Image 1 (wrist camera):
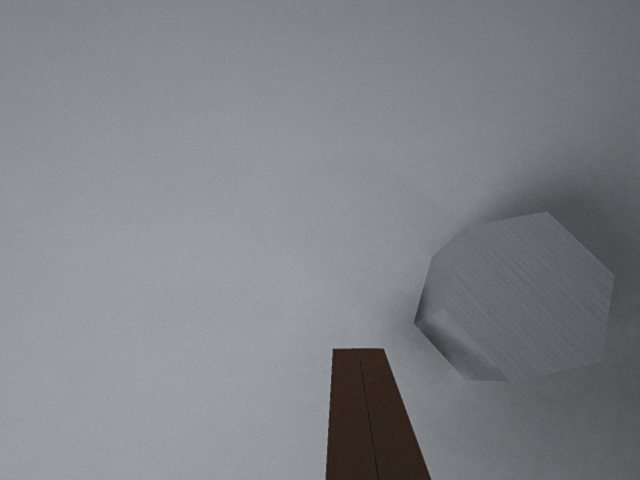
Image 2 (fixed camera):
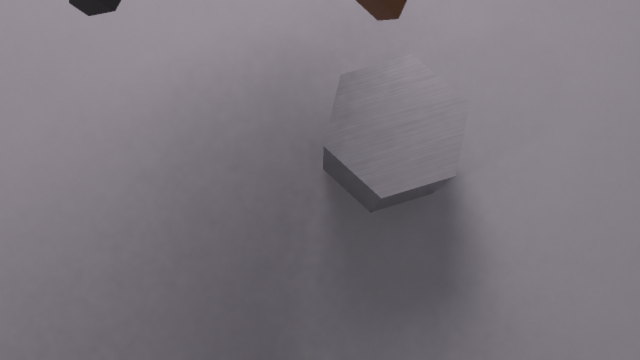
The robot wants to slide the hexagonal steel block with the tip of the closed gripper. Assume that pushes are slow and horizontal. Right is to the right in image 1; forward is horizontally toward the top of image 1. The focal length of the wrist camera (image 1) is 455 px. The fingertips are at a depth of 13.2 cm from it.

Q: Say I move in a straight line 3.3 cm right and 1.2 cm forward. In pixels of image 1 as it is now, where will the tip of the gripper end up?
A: [464, 317]

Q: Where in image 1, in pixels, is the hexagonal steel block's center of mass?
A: [503, 301]

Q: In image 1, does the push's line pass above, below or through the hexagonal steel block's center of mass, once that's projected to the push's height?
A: Through it

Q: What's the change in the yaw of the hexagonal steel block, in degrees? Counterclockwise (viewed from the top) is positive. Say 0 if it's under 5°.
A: 0

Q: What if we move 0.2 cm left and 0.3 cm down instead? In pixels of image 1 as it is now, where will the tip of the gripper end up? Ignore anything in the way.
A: [347, 358]
